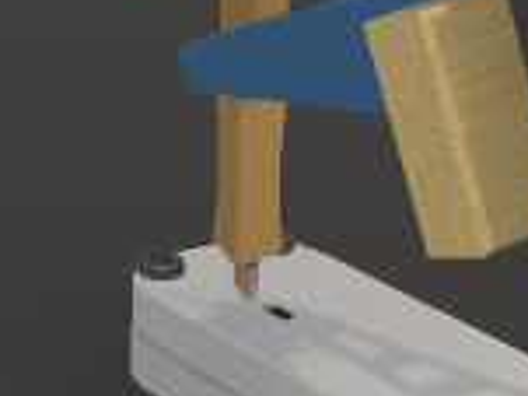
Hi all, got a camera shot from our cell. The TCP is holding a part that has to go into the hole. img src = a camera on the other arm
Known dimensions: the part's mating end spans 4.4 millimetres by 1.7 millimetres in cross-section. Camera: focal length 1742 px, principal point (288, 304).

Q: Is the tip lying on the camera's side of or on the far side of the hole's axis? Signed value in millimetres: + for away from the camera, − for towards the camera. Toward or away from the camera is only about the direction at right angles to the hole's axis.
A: 0.1
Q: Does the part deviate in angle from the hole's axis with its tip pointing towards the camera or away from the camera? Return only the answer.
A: Away
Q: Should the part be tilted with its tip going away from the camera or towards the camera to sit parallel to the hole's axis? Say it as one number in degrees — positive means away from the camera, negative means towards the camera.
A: -15
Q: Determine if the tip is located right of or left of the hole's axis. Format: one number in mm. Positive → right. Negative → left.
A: -4.6
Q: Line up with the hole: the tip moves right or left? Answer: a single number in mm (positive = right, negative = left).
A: 4.6
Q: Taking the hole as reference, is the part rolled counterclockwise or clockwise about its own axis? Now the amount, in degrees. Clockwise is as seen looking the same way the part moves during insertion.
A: Can't tell exactly from this view: probably between 42° clockwise and 7° counterclockwise. A closer look or another angle would help.
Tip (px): (246, 291)
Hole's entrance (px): (280, 312)
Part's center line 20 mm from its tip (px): (249, 162)
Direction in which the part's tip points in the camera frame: [-0.03, 0.79, 0.61]
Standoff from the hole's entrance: 2.7 mm
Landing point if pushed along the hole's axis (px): (245, 310)
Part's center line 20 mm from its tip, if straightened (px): (254, 144)
